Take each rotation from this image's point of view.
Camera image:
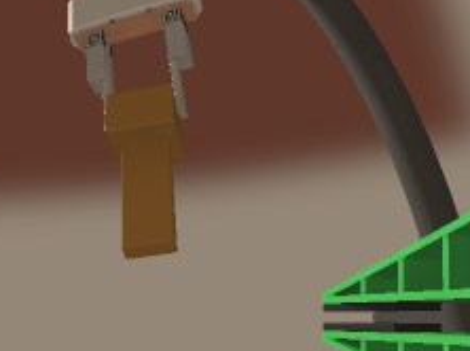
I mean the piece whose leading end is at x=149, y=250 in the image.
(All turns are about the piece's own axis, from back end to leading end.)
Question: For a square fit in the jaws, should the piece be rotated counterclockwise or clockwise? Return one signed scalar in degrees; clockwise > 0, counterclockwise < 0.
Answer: -7
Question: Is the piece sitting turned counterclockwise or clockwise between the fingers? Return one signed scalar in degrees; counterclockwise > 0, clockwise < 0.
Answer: -7
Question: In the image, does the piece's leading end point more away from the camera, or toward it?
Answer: Toward
